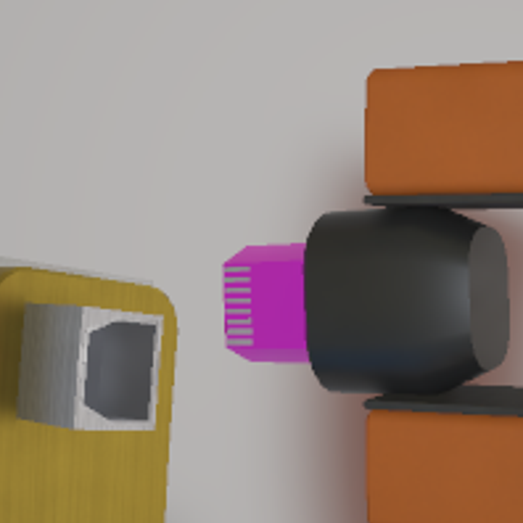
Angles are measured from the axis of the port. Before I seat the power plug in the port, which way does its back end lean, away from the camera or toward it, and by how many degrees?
Away from the camera, by 8 degrees.
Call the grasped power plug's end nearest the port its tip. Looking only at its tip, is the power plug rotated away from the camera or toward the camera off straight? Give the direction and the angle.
Toward the camera, 8°
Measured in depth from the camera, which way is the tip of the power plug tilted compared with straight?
Toward the camera
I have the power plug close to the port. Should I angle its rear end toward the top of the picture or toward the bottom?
Bottom
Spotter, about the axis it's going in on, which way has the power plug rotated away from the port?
Counterclockwise
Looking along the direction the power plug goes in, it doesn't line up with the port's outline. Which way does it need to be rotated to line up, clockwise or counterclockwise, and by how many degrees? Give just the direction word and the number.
clockwise 8
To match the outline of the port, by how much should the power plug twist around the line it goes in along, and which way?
Clockwise, 8°.
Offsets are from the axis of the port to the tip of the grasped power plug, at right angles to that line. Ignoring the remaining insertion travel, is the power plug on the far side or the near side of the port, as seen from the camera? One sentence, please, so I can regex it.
It is on the near side.
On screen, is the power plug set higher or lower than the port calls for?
higher
